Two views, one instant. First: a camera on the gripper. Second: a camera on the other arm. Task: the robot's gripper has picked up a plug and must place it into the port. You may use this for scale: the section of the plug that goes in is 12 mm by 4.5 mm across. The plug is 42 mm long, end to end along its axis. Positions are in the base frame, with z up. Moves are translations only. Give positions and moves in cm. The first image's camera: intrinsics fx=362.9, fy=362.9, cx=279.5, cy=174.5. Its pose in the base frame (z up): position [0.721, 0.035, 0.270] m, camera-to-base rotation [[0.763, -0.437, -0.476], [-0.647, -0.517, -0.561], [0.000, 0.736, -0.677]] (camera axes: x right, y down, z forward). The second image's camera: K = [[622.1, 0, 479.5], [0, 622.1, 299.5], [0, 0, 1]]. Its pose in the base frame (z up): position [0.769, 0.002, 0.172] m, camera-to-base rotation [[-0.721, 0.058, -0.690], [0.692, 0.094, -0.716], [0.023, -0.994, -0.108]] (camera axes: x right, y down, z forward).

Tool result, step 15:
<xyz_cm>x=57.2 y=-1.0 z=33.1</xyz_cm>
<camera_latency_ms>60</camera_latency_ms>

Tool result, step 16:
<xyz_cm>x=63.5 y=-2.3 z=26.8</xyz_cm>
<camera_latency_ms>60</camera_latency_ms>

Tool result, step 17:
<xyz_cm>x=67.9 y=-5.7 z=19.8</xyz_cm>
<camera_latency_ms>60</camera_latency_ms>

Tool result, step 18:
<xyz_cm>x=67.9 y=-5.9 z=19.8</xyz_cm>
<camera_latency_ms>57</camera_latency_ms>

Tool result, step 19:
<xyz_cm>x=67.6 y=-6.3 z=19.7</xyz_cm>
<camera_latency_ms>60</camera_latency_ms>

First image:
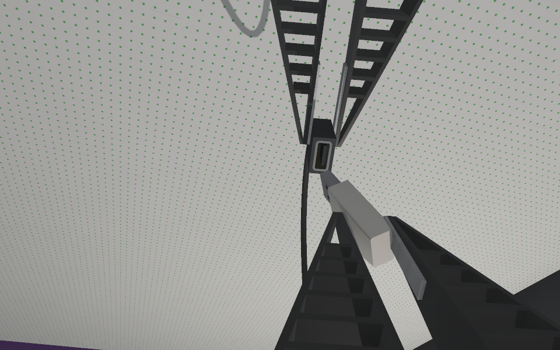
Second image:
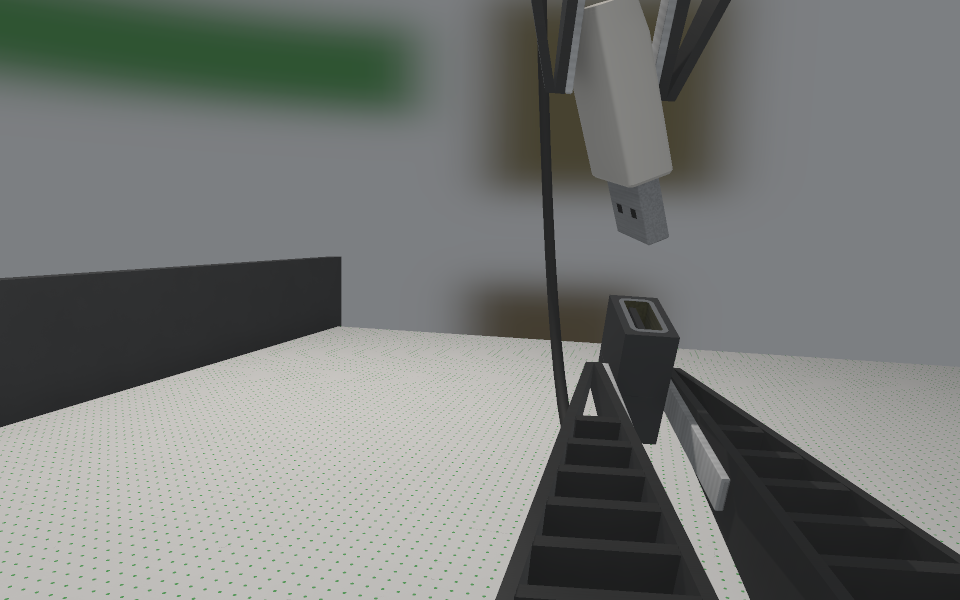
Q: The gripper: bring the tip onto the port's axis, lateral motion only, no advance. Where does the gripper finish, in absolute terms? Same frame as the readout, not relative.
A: x=67.8 y=-5.9 z=19.5
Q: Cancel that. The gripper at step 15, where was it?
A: x=57.2 y=-1.0 z=33.1
